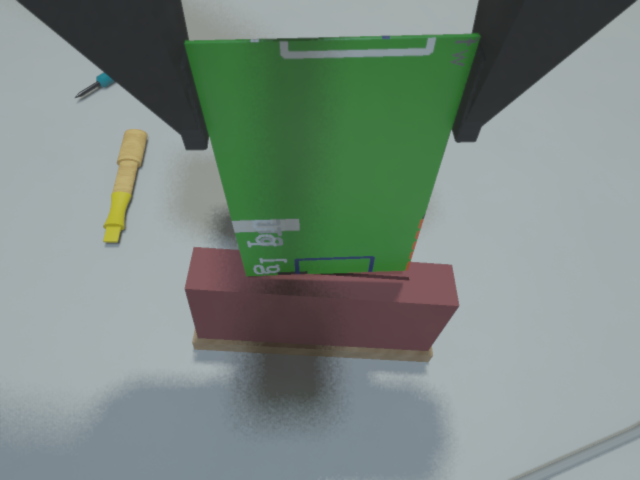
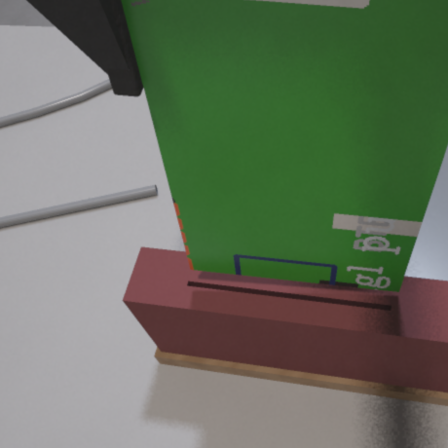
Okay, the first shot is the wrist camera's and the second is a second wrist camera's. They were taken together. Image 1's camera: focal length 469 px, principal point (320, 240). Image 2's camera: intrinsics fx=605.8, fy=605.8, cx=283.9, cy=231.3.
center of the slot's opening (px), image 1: (331, 273)
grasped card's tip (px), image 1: (327, 272)
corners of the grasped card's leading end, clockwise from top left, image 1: (250, 274), (403, 268), (403, 271), (250, 276)
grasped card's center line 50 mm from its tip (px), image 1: (329, 171)
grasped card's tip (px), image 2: (293, 279)
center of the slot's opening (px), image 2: (286, 295)
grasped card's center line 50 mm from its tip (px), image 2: (297, 150)
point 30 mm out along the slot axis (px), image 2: (272, 235)
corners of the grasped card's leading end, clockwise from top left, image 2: (196, 267), (393, 288), (393, 291), (195, 270)
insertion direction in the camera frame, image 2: [0.10, 0.53, 0.84]
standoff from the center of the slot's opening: 4.5 mm
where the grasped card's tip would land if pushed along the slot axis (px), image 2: (295, 287)
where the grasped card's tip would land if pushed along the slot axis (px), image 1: (326, 279)

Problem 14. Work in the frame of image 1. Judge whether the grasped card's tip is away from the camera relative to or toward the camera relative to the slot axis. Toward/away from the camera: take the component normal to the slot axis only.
toward

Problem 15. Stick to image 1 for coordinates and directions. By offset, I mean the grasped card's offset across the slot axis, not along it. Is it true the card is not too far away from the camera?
Yes

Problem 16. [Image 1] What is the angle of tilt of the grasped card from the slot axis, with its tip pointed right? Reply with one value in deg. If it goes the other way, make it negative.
+5

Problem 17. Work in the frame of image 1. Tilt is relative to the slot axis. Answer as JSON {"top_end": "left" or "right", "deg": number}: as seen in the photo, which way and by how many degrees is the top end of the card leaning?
{"top_end": "left", "deg": 5}

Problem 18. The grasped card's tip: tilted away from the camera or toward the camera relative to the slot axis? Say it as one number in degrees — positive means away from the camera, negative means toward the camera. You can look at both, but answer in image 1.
+4

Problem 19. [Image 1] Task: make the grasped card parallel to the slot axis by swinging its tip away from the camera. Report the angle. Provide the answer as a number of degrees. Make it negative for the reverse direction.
-4

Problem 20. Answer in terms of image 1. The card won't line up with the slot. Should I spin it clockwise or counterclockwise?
Spin it 3° clockwise.

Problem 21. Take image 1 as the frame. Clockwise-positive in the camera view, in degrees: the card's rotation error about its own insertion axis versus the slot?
-3°

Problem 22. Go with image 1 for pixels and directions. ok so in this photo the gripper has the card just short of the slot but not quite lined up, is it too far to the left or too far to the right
too far to the left
